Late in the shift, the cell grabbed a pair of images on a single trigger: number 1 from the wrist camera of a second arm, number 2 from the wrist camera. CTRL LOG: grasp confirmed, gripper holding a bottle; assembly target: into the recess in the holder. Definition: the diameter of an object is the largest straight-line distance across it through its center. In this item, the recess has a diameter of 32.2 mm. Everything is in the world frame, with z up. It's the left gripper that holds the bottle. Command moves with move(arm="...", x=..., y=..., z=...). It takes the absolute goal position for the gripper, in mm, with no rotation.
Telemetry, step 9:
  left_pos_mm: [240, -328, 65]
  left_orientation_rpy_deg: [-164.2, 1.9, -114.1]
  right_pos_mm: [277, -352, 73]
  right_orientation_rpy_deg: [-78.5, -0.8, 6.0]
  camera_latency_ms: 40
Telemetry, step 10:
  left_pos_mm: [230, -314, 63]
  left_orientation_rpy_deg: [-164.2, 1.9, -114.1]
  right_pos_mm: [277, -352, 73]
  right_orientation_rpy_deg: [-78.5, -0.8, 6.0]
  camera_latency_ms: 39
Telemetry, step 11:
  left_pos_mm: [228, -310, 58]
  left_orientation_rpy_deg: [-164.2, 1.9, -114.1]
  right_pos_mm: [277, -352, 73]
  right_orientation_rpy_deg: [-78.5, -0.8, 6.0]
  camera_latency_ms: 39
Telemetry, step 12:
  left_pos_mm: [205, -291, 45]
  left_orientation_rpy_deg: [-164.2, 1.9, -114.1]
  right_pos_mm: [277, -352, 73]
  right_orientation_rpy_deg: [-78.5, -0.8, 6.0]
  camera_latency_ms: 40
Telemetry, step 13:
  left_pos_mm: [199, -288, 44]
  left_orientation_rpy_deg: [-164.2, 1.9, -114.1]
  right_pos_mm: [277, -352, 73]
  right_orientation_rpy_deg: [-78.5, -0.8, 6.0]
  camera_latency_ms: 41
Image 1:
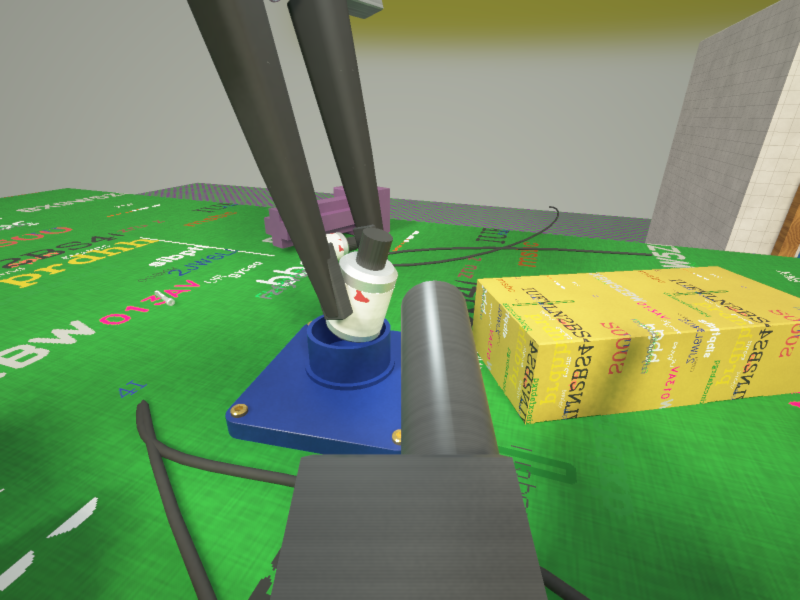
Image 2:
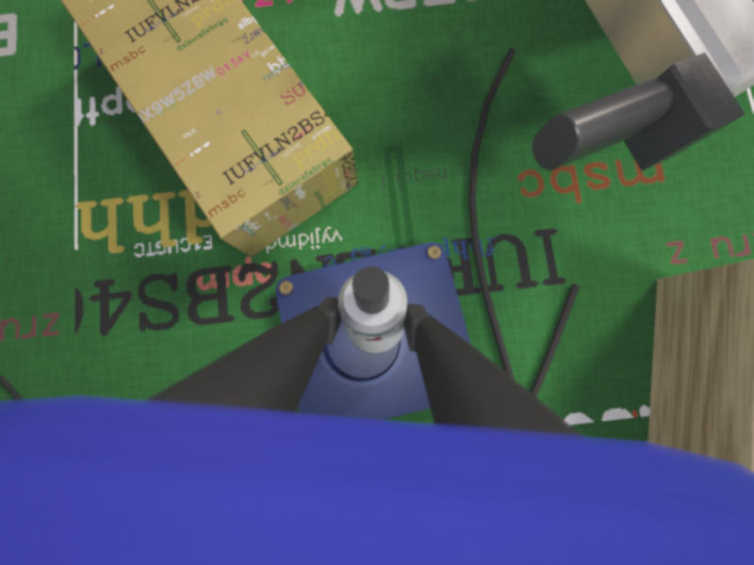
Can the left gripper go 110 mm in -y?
move(arm="left", x=199, y=-398, z=44)

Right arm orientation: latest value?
[-78.5, -0.8, 6.0]
